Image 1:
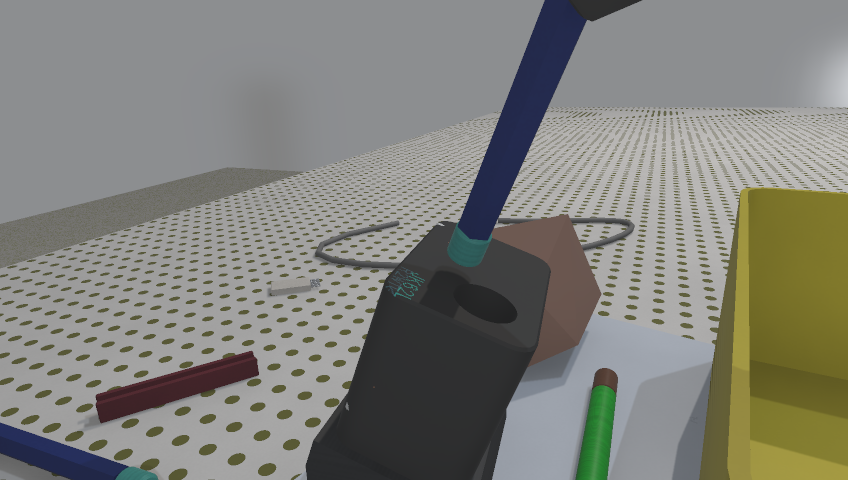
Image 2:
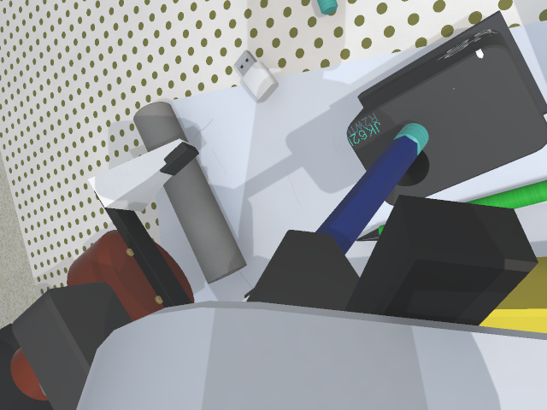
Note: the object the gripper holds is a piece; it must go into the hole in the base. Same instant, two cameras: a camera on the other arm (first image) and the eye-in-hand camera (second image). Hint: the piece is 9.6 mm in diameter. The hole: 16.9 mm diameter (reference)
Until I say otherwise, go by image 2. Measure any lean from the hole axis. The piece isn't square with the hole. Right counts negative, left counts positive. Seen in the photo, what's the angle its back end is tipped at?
10°
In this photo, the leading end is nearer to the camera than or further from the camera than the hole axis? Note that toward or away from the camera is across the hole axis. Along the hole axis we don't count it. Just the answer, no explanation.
Nearer
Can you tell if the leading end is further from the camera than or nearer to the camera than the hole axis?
Nearer
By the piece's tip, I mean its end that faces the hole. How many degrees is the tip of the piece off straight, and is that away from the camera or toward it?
14°, toward the camera
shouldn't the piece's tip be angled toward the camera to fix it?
no
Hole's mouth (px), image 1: [485, 302]
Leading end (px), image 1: [463, 256]
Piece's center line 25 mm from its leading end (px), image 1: [495, 181]
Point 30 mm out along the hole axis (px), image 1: [532, 193]
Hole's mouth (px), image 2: [405, 165]
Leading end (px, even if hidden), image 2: [415, 134]
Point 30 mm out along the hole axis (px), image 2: [393, 199]
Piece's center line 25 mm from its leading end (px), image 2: [386, 171]
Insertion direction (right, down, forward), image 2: [0.38, -0.43, 0.82]
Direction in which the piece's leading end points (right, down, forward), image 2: [0.56, -0.55, 0.62]
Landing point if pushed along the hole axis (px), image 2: [417, 130]
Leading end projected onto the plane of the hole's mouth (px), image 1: [457, 272]
